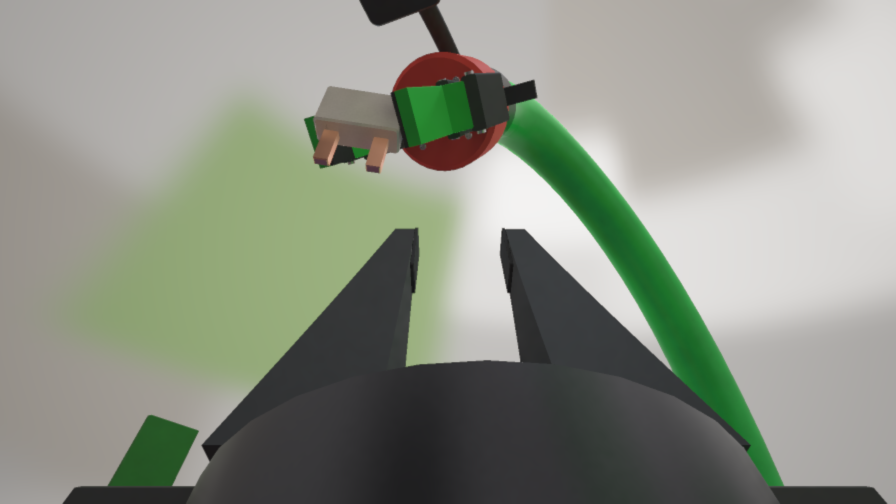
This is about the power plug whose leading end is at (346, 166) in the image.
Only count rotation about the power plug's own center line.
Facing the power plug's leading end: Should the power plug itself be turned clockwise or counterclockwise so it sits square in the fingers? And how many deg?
Counterclockwise, 27.4°

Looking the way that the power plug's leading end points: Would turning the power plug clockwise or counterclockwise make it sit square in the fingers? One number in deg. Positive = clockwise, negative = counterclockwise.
27.4

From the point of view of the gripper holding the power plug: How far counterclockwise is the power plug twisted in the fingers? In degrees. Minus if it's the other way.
27.4
